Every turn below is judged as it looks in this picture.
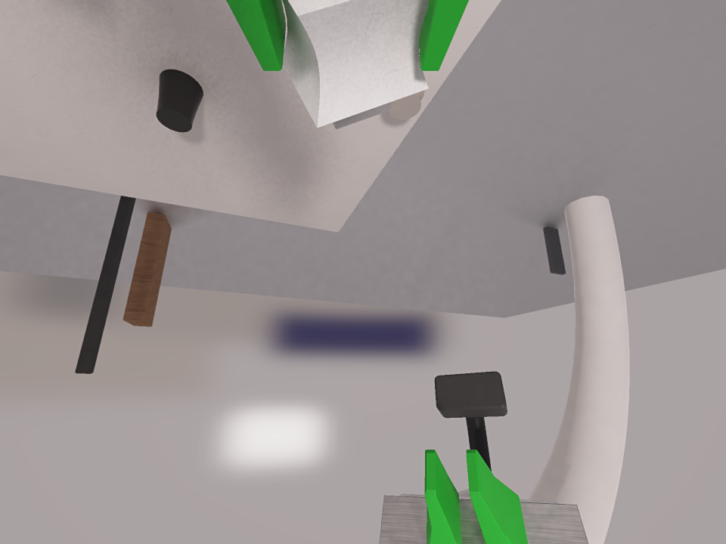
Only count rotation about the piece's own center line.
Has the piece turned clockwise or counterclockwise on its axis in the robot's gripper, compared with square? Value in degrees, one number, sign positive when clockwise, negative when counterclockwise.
-25
